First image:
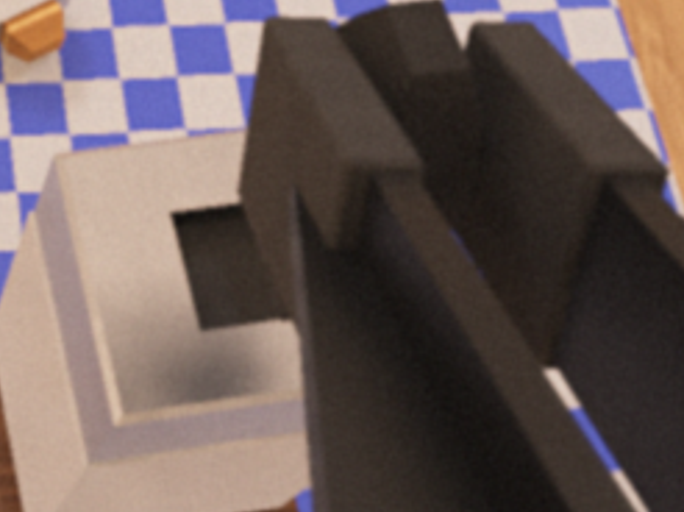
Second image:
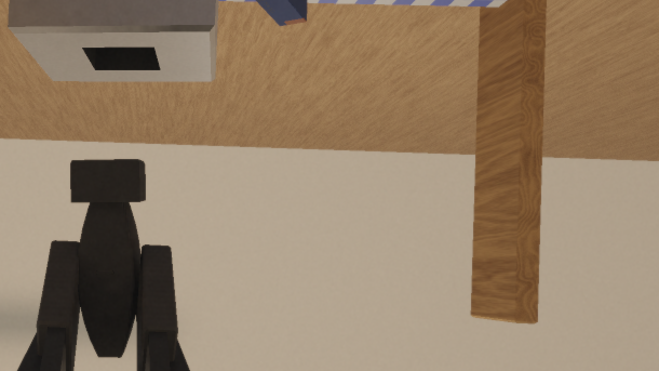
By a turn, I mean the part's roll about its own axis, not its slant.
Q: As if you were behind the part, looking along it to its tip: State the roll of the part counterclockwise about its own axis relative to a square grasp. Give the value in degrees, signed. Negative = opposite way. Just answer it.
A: 8
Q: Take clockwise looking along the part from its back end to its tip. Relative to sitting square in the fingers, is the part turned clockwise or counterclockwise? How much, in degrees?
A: 8° counterclockwise
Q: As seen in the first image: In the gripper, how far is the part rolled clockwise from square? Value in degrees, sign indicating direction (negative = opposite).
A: -8
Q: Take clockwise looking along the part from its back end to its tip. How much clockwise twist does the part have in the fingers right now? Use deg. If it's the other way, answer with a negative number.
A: -8
